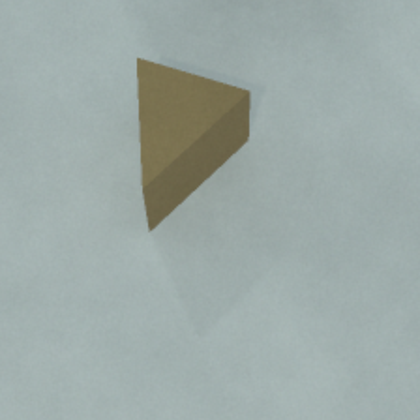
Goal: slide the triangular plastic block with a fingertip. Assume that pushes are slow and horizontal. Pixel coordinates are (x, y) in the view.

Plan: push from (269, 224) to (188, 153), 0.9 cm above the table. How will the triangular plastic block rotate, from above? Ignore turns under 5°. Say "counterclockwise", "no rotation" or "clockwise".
no rotation
